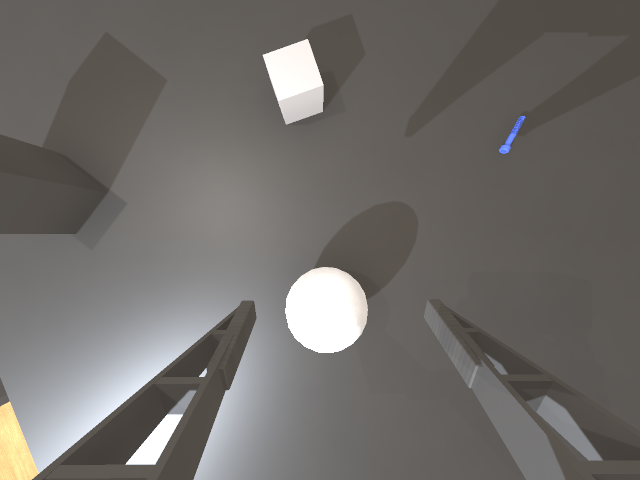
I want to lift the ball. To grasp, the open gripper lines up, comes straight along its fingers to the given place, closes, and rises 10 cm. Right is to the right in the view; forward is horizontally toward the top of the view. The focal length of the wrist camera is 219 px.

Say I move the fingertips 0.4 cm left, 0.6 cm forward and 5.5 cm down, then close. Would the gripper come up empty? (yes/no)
yes
